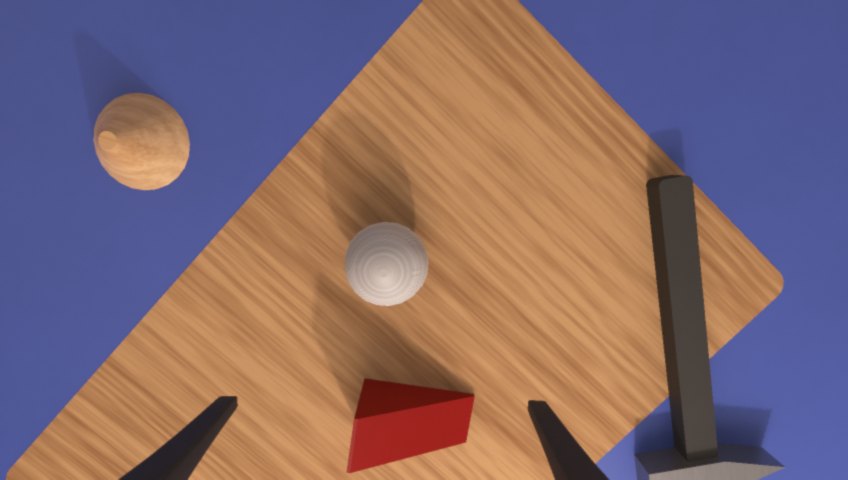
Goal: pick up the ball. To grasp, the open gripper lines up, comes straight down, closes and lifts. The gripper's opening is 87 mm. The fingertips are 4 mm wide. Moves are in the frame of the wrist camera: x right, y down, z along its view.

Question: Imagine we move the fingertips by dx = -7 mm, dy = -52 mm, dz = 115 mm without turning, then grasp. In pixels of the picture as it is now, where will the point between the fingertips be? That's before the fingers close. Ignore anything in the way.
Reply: (388, 233)

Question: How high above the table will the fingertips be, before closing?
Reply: 29 mm

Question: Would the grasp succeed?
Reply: No

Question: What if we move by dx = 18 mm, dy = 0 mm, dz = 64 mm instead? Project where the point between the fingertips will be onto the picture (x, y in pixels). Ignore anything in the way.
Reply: (437, 353)

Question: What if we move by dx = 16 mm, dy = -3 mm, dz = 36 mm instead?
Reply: (433, 362)

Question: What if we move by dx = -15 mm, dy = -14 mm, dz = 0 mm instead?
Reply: (332, 356)

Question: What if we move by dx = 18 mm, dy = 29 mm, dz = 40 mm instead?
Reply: (439, 442)

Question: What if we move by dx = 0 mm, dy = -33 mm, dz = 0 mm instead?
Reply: (383, 294)

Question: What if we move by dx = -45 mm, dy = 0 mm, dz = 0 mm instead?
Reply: (233, 403)

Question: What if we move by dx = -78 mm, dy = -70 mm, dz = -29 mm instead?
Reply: (49, 152)

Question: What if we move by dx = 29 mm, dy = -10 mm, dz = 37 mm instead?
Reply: (467, 344)
